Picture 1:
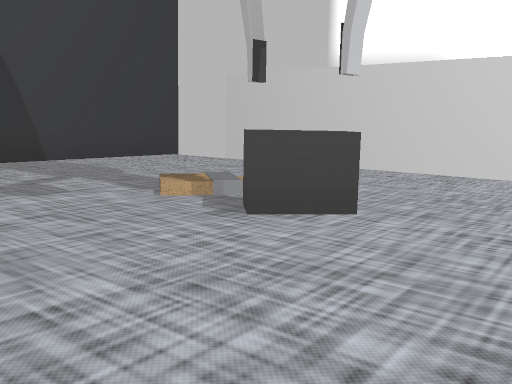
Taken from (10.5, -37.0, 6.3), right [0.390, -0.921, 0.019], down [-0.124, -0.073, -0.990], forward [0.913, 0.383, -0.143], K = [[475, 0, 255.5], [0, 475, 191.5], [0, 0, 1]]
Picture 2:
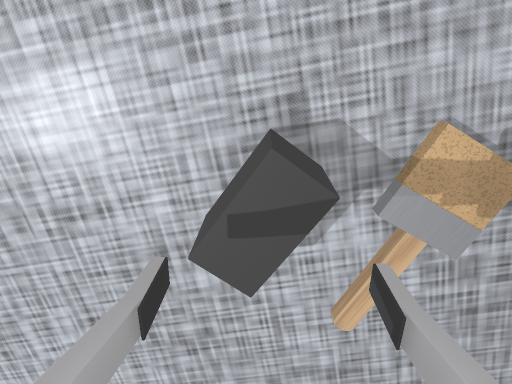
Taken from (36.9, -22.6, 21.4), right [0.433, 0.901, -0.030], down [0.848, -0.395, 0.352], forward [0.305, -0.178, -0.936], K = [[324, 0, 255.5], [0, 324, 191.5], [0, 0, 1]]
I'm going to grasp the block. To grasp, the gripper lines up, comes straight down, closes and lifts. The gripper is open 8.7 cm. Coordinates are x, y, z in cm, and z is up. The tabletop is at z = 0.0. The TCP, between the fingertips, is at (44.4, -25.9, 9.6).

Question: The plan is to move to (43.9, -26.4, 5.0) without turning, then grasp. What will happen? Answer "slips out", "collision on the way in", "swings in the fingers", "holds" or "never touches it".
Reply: holds

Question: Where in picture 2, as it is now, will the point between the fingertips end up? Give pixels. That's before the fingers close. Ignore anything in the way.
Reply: (257, 221)

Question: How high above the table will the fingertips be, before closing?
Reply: 5.0 cm
